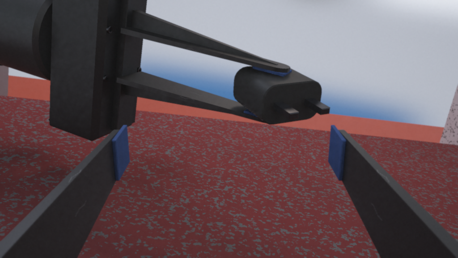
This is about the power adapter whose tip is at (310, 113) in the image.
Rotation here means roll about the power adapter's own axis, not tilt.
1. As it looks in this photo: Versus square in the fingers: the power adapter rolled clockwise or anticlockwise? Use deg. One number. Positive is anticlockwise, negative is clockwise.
8
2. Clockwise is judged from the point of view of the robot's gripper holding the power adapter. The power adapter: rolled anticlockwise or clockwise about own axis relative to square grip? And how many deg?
8 deg clockwise
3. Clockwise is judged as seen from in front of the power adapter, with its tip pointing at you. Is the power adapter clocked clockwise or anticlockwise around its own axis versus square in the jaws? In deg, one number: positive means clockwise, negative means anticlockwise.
-8
